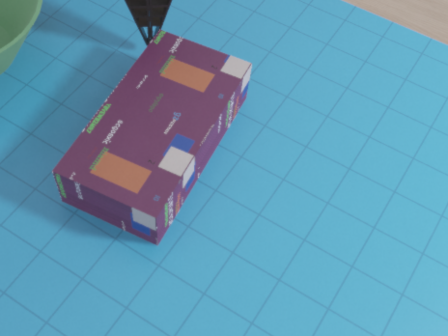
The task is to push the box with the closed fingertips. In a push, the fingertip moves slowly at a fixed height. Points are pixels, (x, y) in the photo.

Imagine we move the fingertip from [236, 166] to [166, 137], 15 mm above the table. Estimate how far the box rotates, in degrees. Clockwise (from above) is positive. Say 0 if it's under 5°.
0
